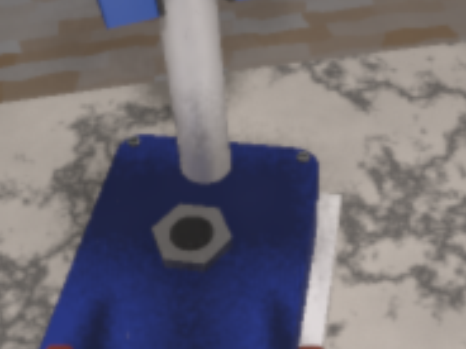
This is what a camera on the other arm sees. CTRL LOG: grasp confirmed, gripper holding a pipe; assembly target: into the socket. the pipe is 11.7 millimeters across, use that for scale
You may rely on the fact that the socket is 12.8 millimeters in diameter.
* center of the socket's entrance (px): [191, 233]
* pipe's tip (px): [206, 164]
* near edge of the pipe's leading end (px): [209, 182]
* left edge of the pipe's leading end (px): [181, 168]
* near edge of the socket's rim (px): [193, 250]
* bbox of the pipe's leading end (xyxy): [181, 147, 230, 183]
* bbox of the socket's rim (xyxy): [169, 215, 213, 251]
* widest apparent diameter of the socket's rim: 45 px
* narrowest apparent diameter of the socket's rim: 35 px
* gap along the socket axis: 39 mm
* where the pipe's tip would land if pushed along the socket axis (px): [218, 263]
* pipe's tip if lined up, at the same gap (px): [176, 133]
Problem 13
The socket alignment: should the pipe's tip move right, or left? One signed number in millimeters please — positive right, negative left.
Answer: -6
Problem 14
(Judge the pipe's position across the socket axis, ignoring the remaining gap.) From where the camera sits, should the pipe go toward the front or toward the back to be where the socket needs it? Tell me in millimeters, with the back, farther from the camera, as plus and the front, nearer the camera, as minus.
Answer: +12 mm
